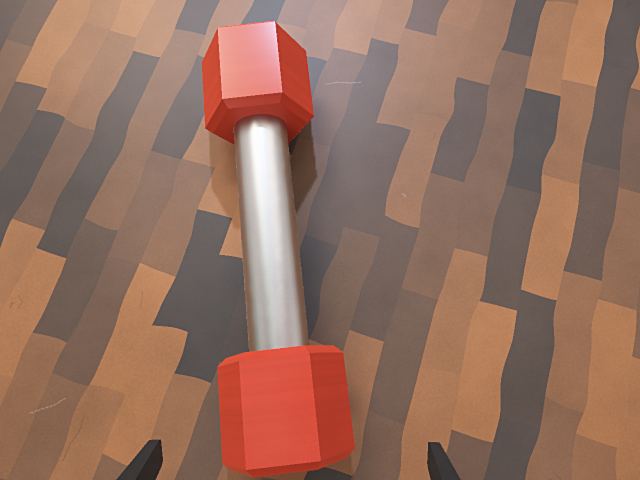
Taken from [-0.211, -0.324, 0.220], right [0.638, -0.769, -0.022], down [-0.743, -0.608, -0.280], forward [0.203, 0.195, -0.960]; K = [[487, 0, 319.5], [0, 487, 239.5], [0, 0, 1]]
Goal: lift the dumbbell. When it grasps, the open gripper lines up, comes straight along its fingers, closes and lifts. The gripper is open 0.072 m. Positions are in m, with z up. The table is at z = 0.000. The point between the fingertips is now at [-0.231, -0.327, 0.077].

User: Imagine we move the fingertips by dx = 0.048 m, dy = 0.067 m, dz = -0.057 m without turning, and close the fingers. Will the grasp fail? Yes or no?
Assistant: No

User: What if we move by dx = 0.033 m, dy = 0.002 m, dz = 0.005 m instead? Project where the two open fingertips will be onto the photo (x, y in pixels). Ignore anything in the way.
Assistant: [235, 347] and [496, 348]

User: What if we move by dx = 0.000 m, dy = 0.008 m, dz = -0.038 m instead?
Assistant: [181, 419] and [387, 421]

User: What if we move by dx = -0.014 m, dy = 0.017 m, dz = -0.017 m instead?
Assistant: [111, 442] and [345, 444]

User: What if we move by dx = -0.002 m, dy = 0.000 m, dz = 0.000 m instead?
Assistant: [157, 455] and [423, 458]

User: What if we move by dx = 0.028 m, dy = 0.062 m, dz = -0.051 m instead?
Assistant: [145, 271] and [320, 271]

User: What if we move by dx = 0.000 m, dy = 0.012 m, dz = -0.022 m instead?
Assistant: [158, 415] and [384, 417]
